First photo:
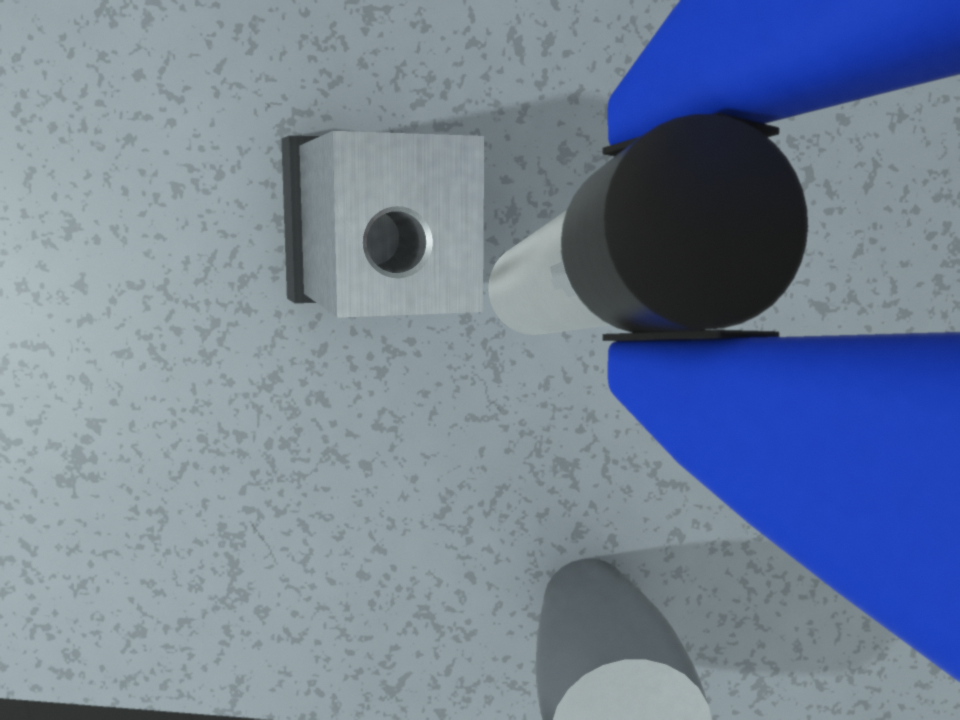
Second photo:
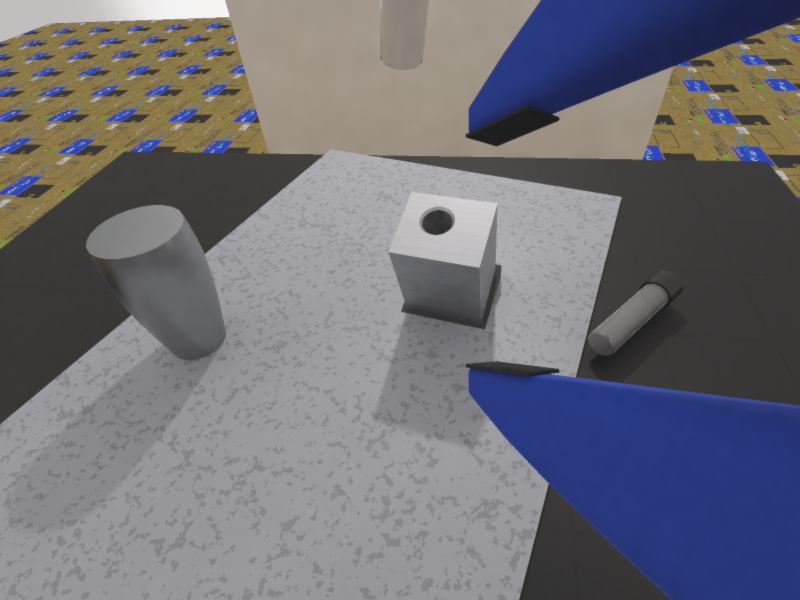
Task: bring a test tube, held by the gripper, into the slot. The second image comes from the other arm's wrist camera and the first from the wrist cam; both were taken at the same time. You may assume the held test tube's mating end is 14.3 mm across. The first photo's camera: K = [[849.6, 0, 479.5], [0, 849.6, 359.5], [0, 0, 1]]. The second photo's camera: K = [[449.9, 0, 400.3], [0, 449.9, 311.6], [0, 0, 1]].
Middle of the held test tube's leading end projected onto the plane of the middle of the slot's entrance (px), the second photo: (429, 221)
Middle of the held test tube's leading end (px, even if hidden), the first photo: (532, 289)

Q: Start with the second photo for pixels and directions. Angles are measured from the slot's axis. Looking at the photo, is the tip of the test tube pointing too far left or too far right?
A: It's pointing too far left.
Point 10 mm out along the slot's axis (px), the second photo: (434, 207)
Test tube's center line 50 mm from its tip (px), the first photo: (641, 247)
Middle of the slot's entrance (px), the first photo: (398, 242)
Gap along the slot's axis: 82.6 mm
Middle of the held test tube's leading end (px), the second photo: (401, 59)
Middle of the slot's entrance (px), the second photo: (437, 220)

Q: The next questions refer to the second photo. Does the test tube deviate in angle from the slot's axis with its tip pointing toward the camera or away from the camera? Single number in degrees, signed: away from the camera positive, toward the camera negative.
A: -6

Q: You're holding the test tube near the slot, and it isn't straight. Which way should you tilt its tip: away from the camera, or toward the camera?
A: away
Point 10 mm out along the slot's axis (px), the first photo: (408, 244)
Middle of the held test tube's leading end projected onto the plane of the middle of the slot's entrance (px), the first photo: (401, 257)

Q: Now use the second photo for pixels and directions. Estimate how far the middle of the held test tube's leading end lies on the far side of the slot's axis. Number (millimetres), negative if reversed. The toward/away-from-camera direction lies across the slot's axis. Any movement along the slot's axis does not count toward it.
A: 0.6

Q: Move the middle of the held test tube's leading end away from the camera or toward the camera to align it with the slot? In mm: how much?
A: Toward, 0.6 mm
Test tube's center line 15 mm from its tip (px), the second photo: (404, 8)

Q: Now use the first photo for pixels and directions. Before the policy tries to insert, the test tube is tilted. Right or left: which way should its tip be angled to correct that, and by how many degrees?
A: Left, 10 degrees

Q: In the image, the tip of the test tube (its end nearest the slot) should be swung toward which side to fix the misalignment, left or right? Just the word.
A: left
